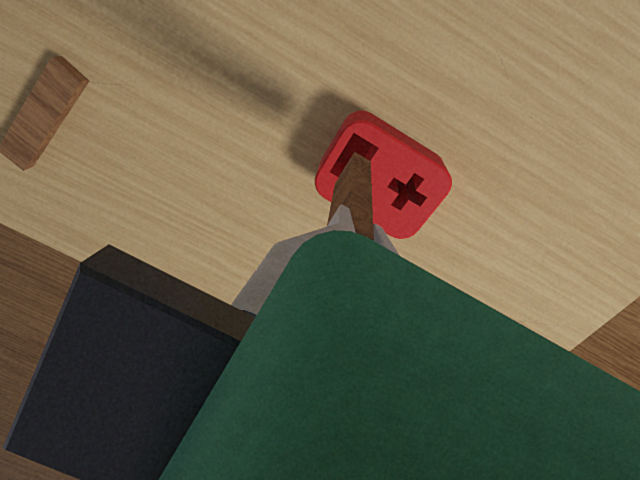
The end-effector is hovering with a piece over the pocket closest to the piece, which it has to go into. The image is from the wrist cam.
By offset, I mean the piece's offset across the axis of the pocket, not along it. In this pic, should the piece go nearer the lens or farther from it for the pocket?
Farther
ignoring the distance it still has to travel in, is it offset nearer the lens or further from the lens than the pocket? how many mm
nearer the lens, 1.1 mm
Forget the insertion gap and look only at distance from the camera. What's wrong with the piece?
Too close to the camera.
